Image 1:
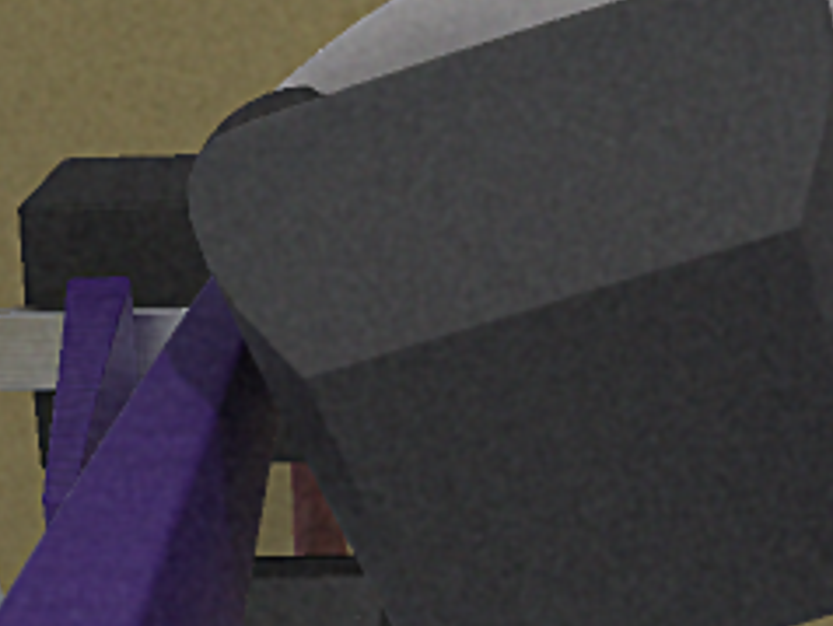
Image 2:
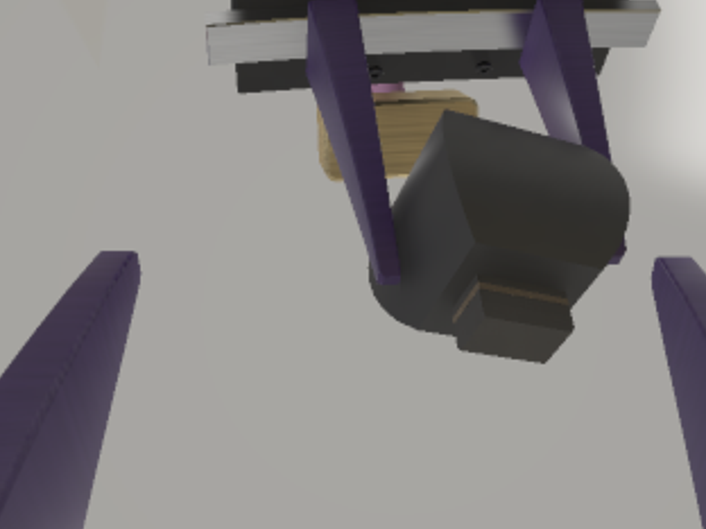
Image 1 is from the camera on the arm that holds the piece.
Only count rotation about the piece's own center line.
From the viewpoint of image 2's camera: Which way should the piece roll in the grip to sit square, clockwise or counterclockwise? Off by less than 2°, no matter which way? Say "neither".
counterclockwise
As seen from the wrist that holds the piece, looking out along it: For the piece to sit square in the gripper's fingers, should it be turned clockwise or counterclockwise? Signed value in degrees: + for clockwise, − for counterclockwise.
+17
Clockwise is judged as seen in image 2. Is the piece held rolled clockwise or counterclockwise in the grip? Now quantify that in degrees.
17° clockwise
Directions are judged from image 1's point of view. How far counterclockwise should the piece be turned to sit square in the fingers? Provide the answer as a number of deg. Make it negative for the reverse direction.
-17
